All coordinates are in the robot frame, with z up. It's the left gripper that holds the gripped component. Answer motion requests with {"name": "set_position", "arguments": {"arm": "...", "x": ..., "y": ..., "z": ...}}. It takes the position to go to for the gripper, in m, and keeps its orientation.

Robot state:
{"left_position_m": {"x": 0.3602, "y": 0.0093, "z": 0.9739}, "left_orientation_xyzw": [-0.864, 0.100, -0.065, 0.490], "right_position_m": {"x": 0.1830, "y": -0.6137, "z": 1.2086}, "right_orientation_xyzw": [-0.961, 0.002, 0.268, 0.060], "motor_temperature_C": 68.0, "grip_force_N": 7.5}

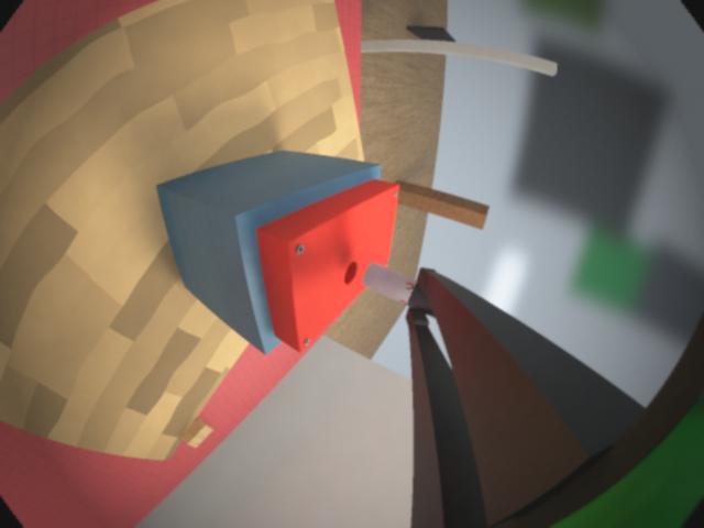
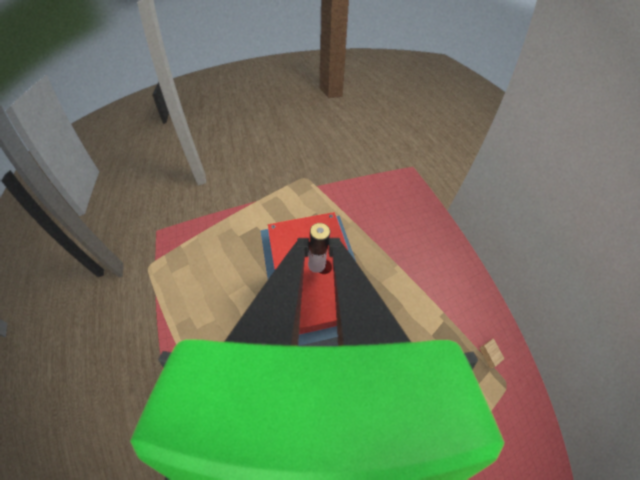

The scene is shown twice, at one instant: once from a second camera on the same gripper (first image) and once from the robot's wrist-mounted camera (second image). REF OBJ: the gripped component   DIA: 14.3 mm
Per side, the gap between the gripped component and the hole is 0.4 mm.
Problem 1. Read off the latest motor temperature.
68.0 C
